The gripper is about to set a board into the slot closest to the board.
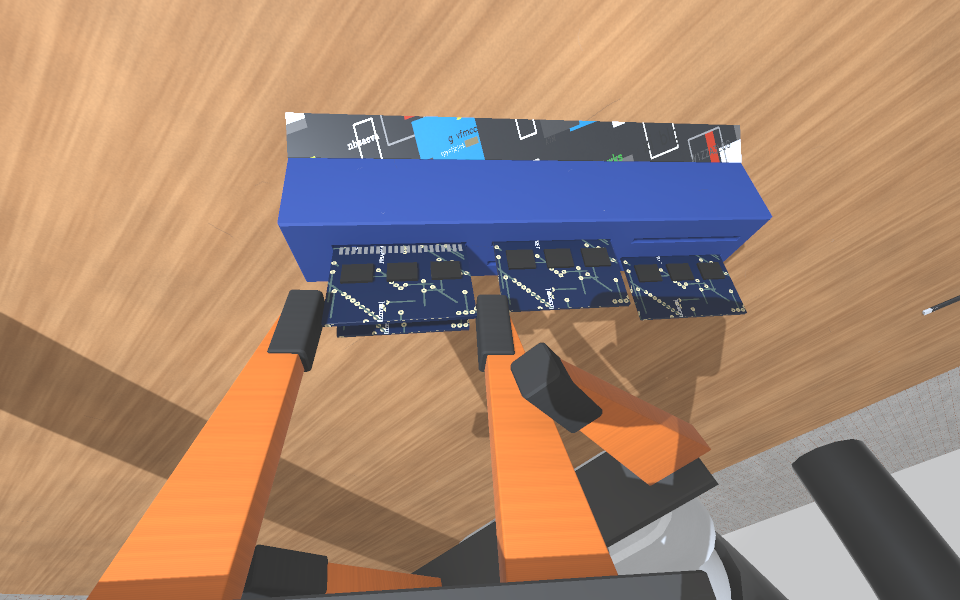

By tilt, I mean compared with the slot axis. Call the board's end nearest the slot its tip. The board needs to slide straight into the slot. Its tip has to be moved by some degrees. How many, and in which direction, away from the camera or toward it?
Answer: 13.3 degrees, toward the camera.
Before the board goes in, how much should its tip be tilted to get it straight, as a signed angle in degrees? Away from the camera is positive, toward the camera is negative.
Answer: -13.3°
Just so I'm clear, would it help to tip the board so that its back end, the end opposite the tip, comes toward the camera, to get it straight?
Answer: No
